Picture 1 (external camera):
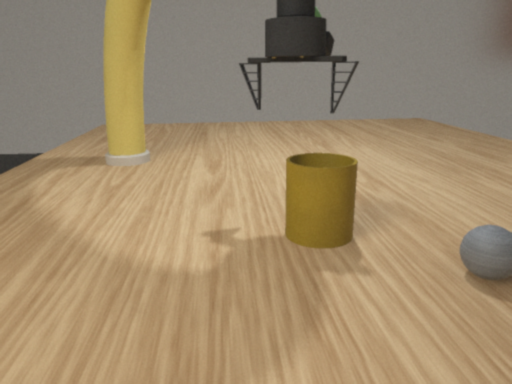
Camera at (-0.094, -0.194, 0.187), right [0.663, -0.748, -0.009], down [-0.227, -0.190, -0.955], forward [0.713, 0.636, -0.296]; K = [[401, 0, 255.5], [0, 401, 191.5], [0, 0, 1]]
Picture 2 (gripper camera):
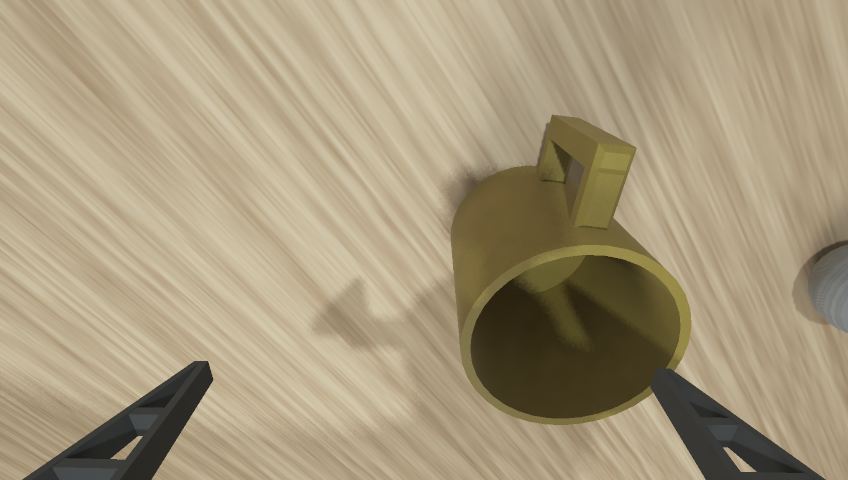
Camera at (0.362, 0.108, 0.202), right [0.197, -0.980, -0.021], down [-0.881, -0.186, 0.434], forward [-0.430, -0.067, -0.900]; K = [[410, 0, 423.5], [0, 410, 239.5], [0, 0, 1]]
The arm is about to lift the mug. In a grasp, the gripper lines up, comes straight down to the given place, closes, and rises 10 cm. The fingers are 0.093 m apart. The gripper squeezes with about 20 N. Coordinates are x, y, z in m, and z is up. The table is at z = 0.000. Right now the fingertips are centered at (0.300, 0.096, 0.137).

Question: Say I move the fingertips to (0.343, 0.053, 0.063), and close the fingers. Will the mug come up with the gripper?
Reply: Yes

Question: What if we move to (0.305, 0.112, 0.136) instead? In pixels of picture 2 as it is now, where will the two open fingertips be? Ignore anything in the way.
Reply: (131, 339) and (586, 346)

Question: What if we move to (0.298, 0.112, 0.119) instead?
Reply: (180, 314) and (553, 319)

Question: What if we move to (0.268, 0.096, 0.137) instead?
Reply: (214, 466) and (595, 474)

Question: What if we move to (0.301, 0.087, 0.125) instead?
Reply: (272, 339) and (666, 345)

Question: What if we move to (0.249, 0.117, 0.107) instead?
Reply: (194, 410) and (478, 416)

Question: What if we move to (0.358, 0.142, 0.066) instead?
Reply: (164, 31) and (475, 32)

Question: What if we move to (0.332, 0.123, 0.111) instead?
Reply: (142, 166) and (548, 169)
